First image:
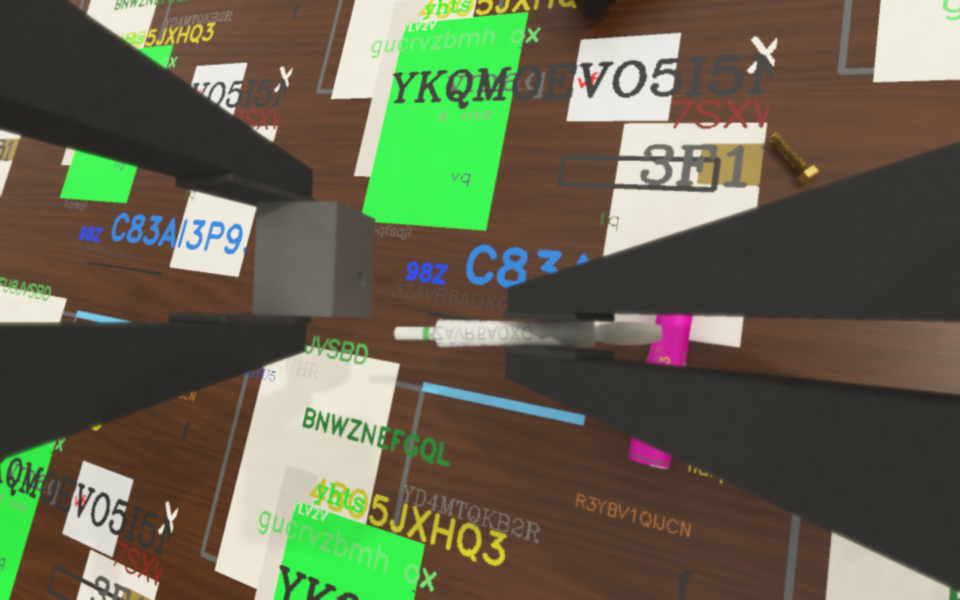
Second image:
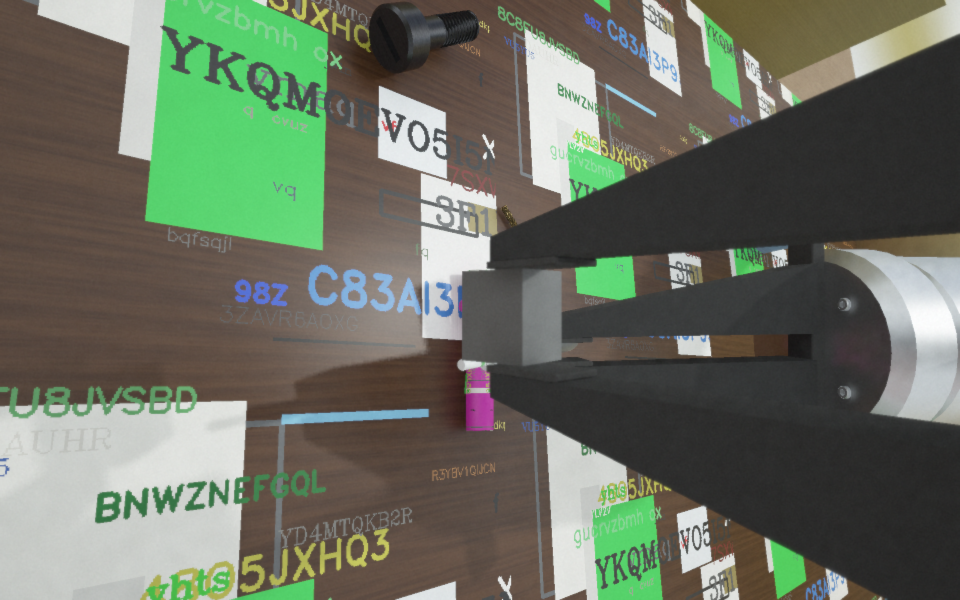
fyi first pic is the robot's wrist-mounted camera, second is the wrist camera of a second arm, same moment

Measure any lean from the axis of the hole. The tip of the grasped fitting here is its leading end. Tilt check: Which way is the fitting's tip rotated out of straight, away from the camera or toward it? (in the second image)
The tip is rotated 2° away from the camera.
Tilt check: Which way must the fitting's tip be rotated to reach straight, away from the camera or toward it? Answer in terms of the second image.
The tip must be rotated 2° toward the camera.
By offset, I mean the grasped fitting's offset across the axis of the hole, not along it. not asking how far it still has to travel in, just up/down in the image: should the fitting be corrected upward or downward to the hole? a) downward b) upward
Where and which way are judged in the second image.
b
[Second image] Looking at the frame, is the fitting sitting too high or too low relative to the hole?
Too low
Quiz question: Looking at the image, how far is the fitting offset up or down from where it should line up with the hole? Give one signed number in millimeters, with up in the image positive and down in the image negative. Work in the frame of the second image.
-9.6 mm
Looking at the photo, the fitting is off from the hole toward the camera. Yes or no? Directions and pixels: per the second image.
No
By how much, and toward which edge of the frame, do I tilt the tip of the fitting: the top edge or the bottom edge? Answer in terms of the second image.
2° toward the top edge
